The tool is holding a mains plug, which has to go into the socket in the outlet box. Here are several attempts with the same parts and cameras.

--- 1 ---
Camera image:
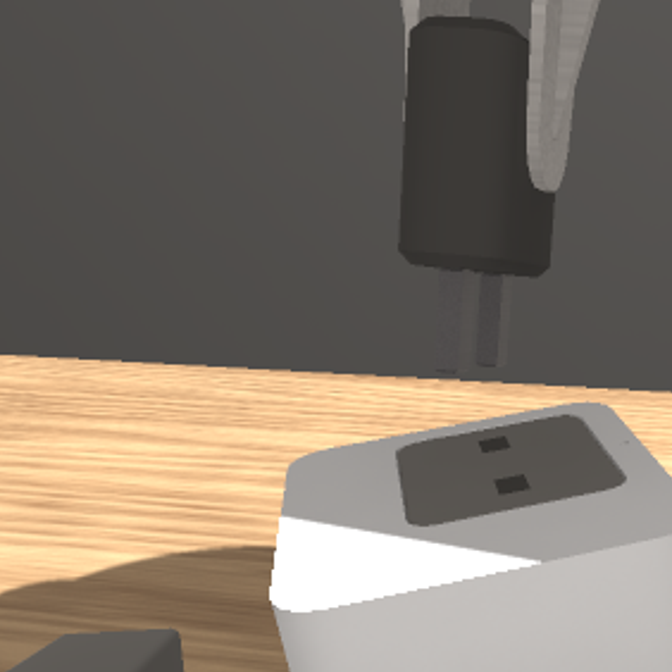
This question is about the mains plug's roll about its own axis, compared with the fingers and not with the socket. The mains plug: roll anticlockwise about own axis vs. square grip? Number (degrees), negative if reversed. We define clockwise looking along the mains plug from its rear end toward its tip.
0
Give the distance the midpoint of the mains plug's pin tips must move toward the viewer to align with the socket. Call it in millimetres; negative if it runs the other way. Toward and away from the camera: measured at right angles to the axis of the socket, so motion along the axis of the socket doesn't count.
7
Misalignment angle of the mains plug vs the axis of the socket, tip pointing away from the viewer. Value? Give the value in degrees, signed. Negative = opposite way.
-10

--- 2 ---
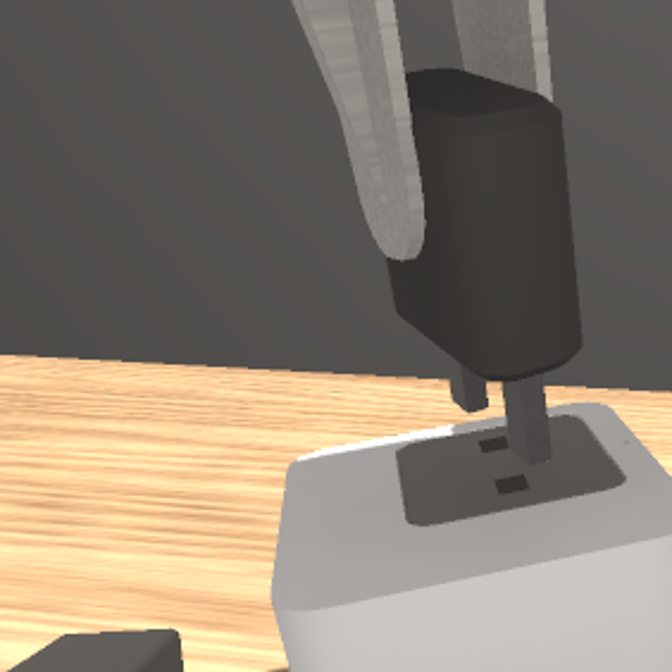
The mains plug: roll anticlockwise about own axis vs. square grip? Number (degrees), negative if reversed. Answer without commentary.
0
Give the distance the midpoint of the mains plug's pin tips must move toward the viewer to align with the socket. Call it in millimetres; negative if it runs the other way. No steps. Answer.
-7
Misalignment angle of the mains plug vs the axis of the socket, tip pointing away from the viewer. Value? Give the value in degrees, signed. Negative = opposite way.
10

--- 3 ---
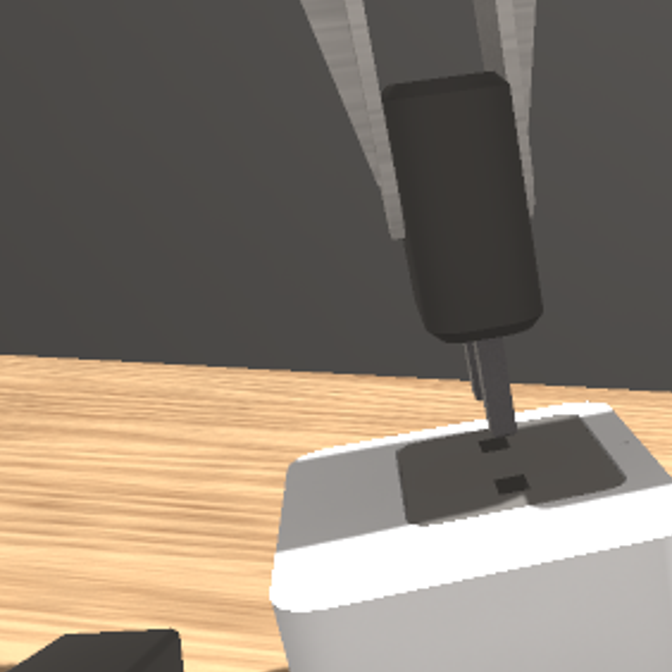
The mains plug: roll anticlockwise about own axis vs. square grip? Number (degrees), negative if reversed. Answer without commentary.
0
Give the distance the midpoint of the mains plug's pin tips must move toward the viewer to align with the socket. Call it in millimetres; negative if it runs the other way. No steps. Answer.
0
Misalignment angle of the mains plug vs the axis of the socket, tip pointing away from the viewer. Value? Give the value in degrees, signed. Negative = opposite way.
0

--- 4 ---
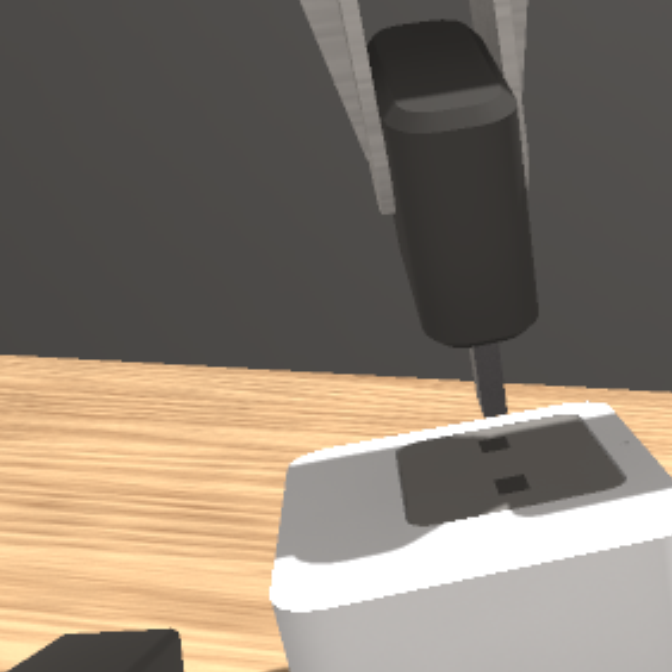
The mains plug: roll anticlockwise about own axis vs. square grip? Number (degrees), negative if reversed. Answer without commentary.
0
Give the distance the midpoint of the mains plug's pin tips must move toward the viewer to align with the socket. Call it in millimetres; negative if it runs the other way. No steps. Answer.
8
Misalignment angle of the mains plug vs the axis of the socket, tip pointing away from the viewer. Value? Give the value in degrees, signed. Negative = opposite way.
20

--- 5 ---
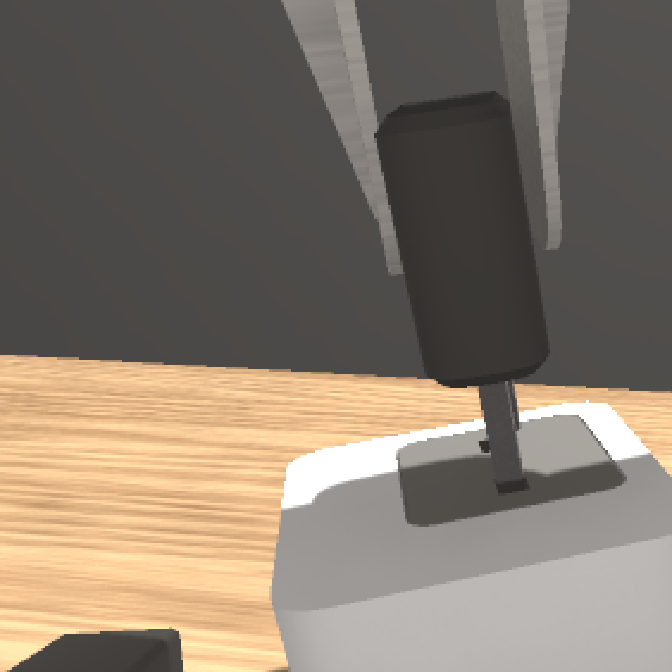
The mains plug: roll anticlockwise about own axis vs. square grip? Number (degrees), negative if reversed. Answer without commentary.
-8
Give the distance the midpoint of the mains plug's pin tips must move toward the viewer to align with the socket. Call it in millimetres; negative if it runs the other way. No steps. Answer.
-11
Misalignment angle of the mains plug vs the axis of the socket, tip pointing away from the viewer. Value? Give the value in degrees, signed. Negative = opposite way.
2

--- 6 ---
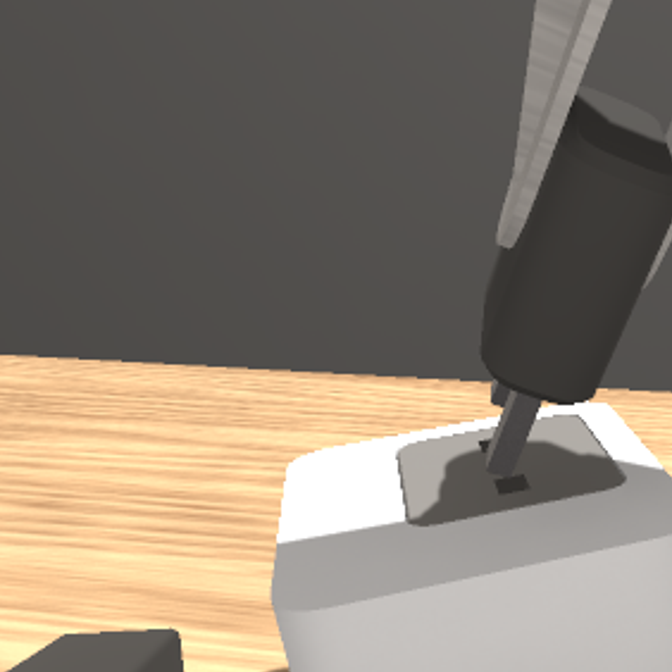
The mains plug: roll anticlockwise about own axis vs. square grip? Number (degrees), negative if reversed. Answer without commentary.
0
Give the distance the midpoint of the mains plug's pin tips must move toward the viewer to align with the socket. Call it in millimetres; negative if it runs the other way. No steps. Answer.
-4
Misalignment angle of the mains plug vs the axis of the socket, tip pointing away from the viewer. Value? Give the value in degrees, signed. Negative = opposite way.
15

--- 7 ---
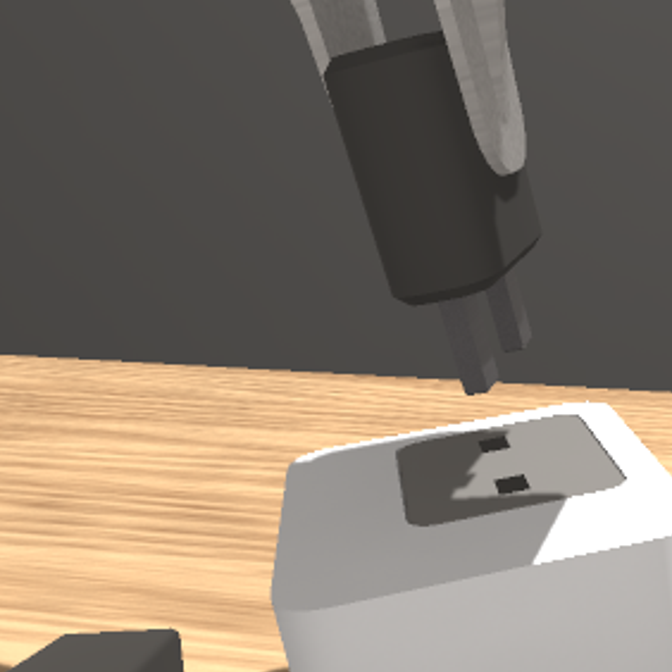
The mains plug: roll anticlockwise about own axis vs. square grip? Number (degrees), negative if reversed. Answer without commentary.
0
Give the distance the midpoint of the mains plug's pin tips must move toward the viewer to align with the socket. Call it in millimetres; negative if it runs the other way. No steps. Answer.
6
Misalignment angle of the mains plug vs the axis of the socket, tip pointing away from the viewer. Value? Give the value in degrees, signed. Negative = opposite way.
1

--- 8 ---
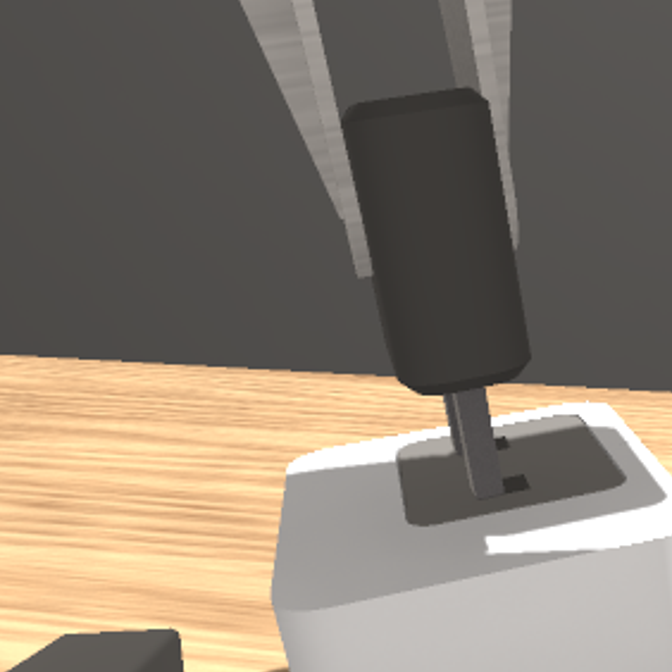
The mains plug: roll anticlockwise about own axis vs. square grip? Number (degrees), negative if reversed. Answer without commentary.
0
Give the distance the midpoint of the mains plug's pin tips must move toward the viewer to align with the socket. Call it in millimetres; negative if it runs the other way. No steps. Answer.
-22
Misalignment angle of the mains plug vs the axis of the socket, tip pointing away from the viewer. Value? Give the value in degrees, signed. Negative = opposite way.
-1
